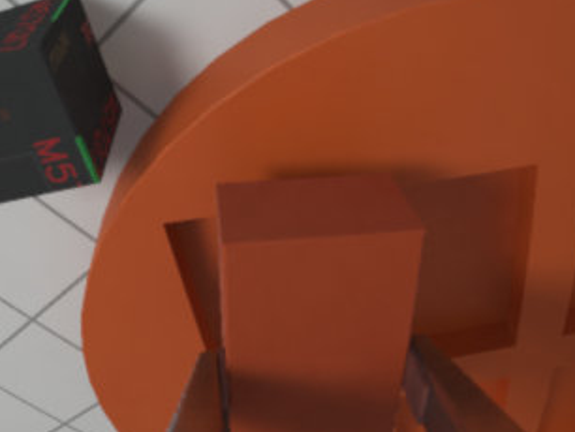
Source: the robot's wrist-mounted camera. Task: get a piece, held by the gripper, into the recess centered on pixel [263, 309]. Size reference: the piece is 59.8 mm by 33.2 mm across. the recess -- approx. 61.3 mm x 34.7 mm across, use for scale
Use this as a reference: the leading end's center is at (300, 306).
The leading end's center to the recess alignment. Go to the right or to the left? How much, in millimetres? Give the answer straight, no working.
8.2 mm left
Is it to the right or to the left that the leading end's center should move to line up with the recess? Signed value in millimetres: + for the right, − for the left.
-8.2
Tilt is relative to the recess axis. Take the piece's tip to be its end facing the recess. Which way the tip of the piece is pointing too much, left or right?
It points too much to the left.
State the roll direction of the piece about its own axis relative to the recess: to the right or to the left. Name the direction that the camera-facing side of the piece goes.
Right
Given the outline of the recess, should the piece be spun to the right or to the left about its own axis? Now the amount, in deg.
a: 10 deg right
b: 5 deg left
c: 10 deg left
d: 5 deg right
c
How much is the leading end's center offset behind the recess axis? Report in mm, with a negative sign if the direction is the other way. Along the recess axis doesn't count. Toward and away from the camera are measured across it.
-16.4
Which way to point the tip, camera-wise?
Toward the camera.
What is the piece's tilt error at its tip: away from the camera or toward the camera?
The tip is off by 10° away from the camera.
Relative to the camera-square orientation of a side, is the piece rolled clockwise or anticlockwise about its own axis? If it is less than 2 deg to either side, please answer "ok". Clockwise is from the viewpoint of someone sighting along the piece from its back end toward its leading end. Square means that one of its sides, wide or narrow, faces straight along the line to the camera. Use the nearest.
Clockwise
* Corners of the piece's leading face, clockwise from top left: (218, 184), (385, 174), (362, 399), (227, 411)
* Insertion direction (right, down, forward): [0.05, -0.57, 0.82]
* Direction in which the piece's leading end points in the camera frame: [-0.02, -0.42, 0.91]
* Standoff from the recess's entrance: 15.6 mm
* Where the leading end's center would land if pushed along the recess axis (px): (295, 257)
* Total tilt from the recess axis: 11 deg
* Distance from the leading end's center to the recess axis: 18.4 mm
